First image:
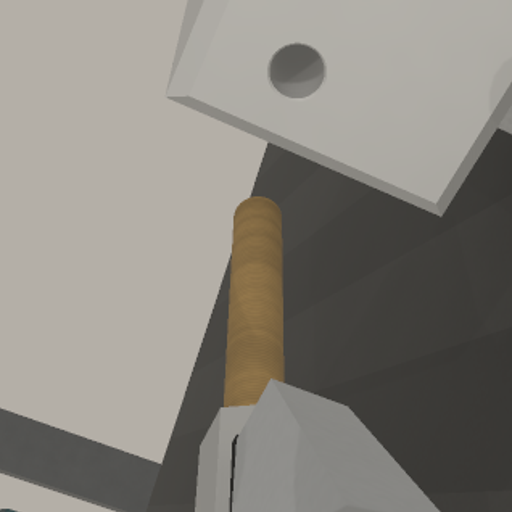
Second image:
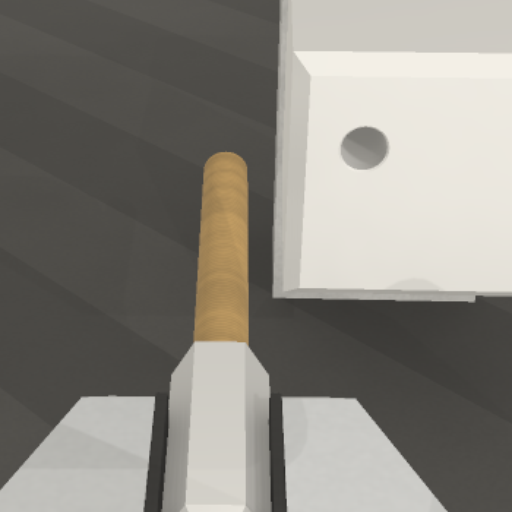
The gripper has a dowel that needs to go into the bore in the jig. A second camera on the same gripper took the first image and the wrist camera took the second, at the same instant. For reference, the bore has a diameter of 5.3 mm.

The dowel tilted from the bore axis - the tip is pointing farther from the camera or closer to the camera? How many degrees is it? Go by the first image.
1° farther
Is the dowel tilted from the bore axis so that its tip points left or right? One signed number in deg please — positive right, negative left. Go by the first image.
-1
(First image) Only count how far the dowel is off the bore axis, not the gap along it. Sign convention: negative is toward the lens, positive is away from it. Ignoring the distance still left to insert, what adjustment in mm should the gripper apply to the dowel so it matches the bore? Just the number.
-15.6
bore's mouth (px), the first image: [297, 72]
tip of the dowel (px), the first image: [257, 218]
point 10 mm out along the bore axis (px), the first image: [295, 118]
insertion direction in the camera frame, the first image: [0.04, -0.67, 0.75]
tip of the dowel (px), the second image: [225, 171]
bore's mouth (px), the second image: [364, 149]
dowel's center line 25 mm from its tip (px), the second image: [222, 298]
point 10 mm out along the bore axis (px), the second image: [370, 193]
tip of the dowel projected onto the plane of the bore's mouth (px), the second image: [225, 170]
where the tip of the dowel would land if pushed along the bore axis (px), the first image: [257, 217]
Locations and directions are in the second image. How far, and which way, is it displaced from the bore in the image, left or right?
15.8 mm left
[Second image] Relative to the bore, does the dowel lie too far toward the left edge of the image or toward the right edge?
It lies too far toward the left edge.
